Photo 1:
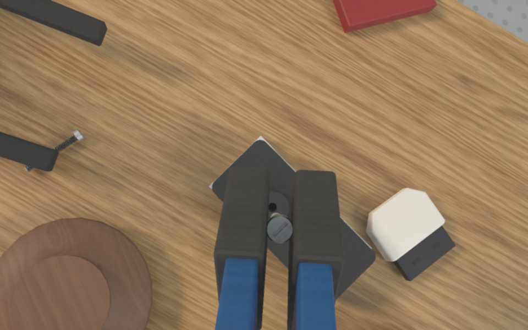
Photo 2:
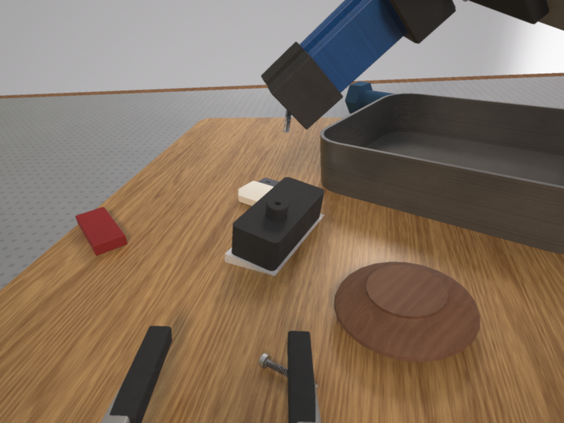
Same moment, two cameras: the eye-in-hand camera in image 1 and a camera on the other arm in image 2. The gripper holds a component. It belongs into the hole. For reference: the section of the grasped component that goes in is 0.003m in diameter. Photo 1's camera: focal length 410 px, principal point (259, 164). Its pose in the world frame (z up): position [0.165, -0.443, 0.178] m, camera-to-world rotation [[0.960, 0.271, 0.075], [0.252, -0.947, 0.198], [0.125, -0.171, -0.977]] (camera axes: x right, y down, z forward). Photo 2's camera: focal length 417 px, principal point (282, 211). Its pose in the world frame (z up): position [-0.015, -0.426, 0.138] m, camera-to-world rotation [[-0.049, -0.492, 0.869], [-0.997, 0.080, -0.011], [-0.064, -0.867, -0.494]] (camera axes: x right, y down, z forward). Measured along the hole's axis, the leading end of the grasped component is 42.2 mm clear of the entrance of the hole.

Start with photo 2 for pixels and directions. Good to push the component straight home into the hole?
Yes. It's lined up and straight, so slide it straight in.
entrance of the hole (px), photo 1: (272, 207)
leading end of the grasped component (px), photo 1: (276, 218)
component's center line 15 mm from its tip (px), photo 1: (278, 223)
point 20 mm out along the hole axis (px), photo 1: (273, 211)
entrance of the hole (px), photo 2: (277, 203)
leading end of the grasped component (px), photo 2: (286, 131)
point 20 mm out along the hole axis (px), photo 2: (281, 171)
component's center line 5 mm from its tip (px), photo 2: (287, 122)
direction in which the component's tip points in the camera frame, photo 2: [-0.10, 0.82, 0.57]
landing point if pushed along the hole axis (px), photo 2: (277, 203)
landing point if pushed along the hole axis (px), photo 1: (272, 207)
